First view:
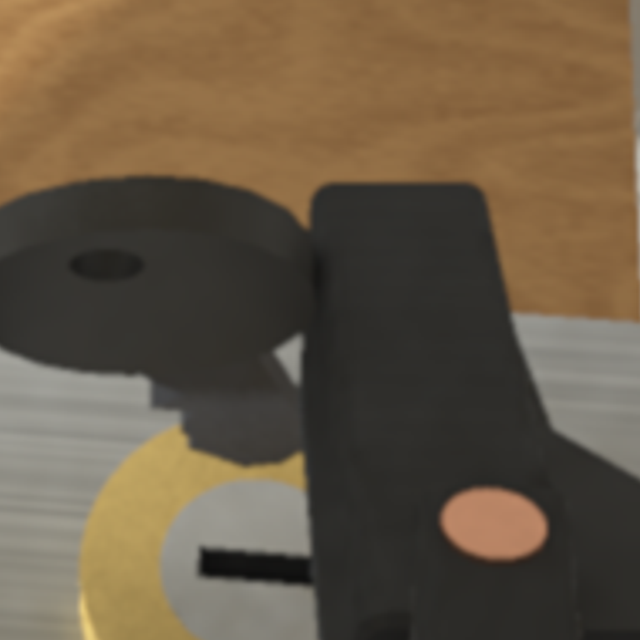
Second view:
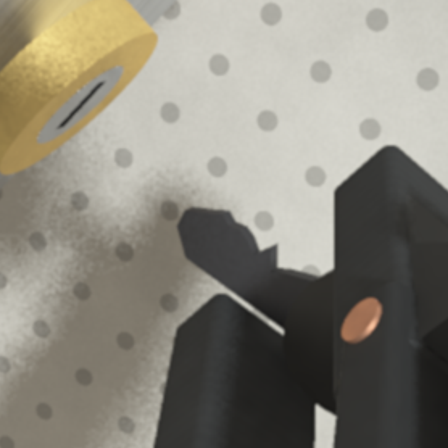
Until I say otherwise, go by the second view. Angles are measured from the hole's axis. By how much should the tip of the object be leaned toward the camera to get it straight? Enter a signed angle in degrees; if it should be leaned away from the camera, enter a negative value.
14°
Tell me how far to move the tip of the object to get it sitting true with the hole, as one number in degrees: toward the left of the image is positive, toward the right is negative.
-11°
